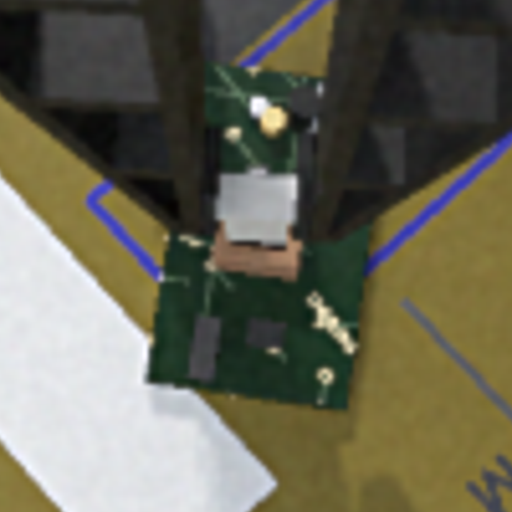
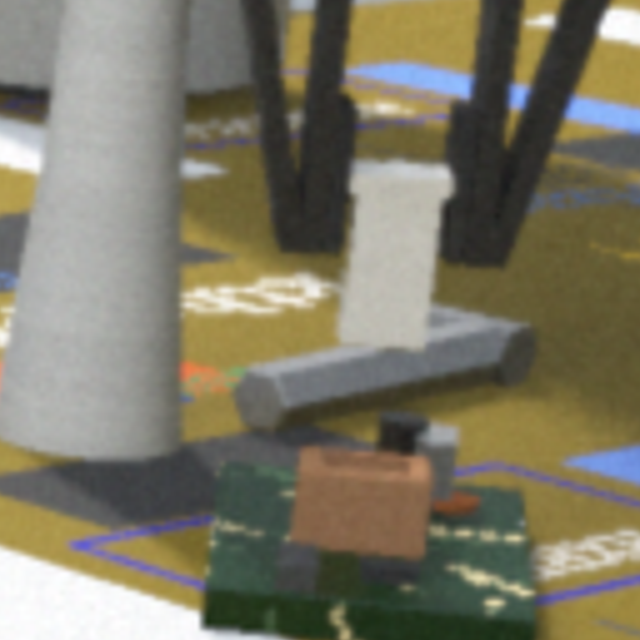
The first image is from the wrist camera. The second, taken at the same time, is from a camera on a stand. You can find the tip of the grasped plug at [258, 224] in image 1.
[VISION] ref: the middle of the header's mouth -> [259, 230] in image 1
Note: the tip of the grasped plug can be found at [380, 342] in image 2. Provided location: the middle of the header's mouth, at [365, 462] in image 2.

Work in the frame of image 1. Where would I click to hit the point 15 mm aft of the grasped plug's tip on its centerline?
[257, 201]
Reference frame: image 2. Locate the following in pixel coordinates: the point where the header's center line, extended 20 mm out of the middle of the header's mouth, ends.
[388, 269]
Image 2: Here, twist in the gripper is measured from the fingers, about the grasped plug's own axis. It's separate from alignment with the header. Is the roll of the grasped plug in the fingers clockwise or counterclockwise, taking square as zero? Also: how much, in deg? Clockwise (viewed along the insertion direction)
0°
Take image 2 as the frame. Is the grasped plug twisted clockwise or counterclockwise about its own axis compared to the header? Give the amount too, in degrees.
Counterclockwise, 5°
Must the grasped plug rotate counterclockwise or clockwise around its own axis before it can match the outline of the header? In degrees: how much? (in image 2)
Clockwise, 5°
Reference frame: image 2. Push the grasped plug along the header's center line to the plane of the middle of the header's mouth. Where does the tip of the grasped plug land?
[365, 468]
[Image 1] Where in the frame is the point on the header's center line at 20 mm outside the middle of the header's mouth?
[261, 194]
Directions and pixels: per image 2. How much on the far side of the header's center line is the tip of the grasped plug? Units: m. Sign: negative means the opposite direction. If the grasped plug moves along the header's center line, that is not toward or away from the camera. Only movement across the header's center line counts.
-0.002
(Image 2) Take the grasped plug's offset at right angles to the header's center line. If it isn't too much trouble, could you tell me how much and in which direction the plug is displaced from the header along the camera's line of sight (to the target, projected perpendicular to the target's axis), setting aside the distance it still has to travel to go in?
2 mm toward the camera
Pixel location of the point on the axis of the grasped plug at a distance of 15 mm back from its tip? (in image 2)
[396, 197]
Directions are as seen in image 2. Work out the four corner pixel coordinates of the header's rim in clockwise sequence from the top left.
[322, 452], [408, 460], [409, 473], [322, 464]
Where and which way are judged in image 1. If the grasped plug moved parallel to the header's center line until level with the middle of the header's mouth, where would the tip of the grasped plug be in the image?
[257, 245]
